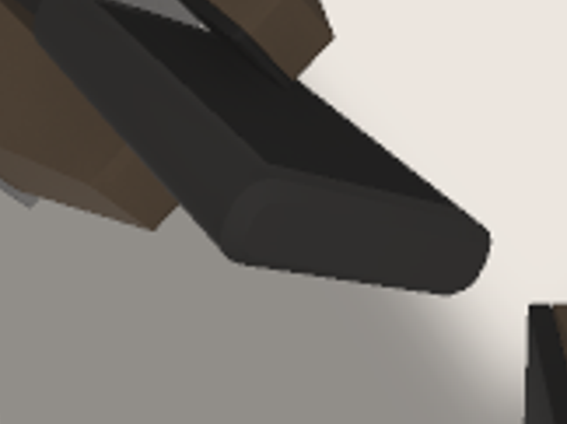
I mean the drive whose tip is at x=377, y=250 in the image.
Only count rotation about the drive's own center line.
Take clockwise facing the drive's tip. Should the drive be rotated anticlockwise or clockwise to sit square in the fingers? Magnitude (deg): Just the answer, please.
clockwise, 23.7 degrees

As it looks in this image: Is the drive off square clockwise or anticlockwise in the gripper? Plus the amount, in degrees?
anticlockwise, 23.7 degrees
